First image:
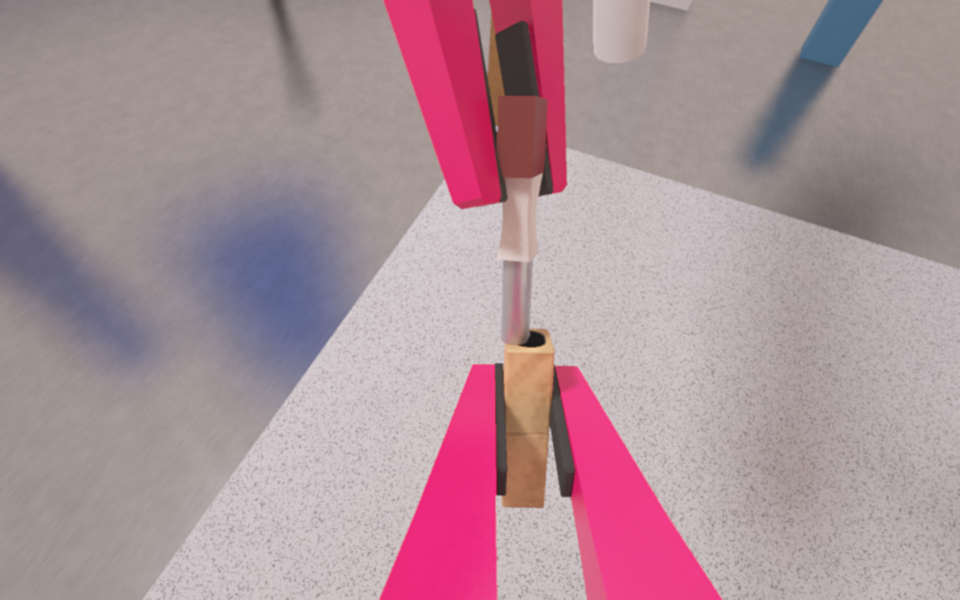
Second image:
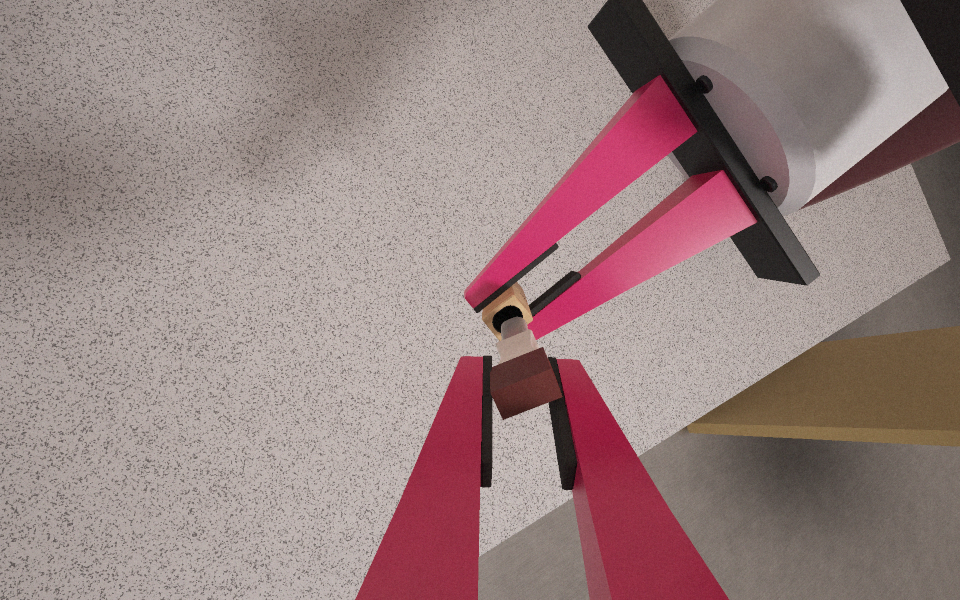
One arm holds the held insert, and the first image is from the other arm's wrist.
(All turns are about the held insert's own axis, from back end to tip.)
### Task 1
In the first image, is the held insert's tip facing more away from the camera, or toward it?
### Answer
Away
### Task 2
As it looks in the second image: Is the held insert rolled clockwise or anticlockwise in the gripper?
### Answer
Anticlockwise
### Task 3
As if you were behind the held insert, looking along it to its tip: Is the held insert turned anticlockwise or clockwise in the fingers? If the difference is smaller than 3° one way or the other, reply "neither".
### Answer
Anticlockwise
